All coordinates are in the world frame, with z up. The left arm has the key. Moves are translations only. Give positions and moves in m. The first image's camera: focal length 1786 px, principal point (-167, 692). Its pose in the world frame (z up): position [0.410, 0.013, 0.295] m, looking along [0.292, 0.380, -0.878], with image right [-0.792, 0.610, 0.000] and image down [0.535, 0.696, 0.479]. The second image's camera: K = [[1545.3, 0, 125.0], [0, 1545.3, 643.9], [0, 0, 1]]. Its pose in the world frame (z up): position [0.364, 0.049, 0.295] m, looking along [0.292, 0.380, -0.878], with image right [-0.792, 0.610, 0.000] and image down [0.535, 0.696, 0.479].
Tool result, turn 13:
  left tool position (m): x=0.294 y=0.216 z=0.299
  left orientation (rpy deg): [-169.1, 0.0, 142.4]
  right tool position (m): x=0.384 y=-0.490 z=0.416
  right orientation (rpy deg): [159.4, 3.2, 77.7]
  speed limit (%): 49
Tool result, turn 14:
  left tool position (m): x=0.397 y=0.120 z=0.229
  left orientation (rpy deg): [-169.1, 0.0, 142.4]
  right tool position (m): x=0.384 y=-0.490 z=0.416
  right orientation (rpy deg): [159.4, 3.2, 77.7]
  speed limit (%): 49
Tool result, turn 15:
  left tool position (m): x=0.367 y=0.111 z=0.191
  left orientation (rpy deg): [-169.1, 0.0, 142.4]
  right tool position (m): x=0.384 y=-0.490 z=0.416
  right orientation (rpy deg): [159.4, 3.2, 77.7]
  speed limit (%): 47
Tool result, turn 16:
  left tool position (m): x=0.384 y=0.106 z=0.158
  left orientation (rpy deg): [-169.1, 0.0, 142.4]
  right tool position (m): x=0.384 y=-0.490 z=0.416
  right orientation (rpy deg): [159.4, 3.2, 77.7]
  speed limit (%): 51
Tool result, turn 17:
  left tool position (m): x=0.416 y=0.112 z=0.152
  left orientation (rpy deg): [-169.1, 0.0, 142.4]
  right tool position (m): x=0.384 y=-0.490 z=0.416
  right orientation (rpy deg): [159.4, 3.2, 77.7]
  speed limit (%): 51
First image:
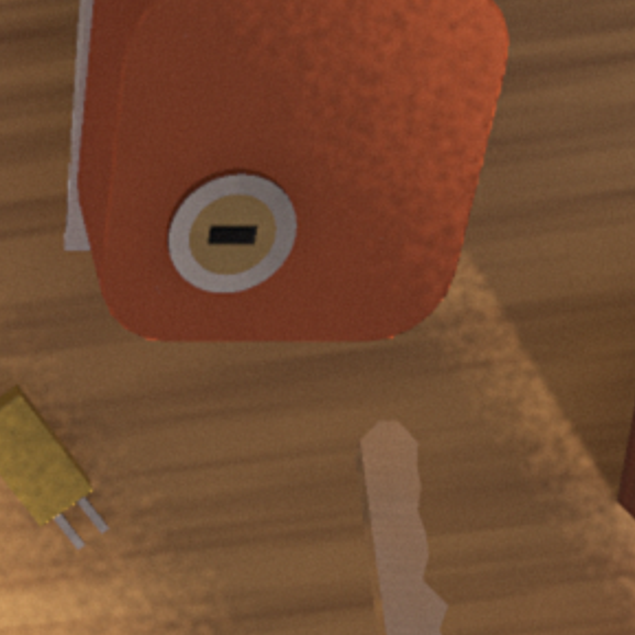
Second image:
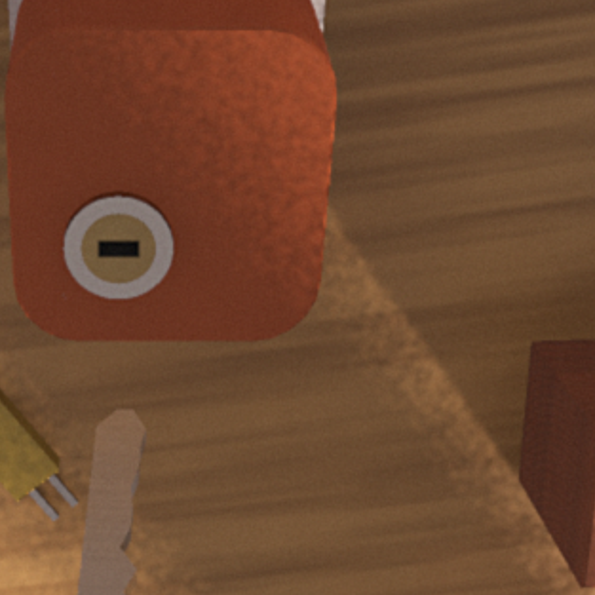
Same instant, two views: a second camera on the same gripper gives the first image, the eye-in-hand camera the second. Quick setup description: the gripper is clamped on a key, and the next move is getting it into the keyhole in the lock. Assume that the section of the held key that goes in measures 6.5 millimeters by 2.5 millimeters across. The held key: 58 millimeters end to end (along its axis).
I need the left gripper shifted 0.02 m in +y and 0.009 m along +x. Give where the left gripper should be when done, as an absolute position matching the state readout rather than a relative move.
x=0.425 y=0.132 z=0.152
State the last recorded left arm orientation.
[-169.1, 0.0, 142.4]
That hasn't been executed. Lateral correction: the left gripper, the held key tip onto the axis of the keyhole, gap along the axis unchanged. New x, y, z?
x=0.425 y=0.122 z=0.149
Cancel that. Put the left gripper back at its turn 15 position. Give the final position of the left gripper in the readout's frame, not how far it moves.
x=0.367 y=0.111 z=0.191
